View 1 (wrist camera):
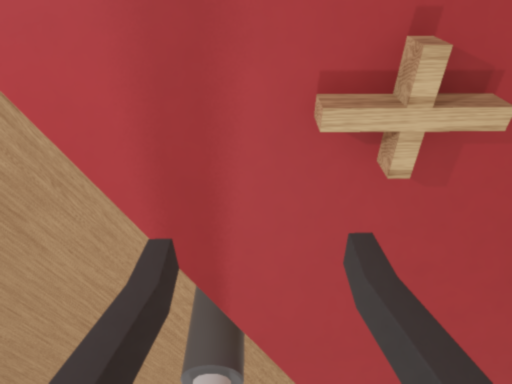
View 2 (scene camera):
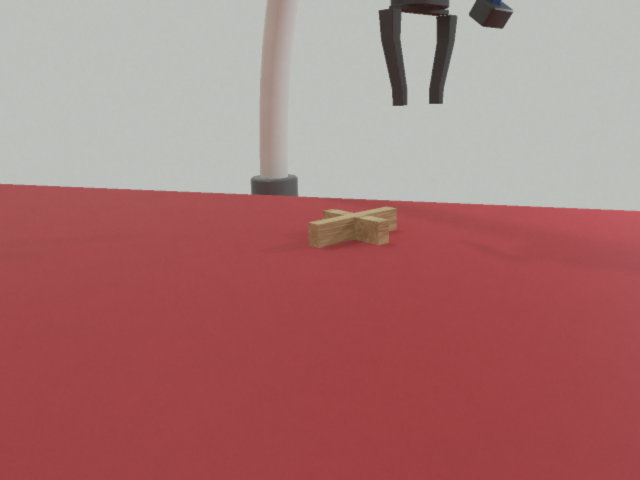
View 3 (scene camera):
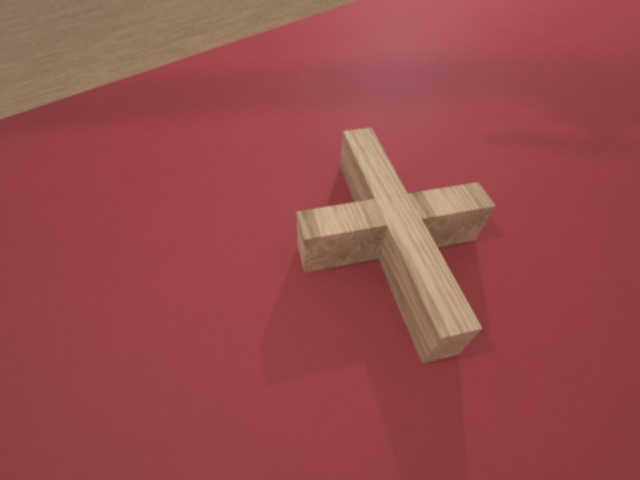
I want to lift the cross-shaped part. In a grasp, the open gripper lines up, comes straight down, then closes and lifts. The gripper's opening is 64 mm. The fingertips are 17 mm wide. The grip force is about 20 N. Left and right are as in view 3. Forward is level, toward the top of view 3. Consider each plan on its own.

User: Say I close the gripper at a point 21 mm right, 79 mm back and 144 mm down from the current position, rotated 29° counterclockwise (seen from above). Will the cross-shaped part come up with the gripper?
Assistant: No.

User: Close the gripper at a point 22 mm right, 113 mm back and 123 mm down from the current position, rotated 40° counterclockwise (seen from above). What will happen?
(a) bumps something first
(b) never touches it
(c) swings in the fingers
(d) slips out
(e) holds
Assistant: b

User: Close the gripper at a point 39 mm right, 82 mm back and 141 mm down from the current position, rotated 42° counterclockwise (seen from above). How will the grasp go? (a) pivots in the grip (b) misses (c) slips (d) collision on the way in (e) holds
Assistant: d

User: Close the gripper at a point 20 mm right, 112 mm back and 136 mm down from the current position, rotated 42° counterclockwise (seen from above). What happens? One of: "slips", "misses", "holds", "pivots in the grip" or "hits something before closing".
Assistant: holds

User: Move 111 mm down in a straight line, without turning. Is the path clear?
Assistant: Yes.

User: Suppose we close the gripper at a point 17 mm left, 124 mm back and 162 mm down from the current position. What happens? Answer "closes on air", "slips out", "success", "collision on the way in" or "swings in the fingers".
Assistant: collision on the way in

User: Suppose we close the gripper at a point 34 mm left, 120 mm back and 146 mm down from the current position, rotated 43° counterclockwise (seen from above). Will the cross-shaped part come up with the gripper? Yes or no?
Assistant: No
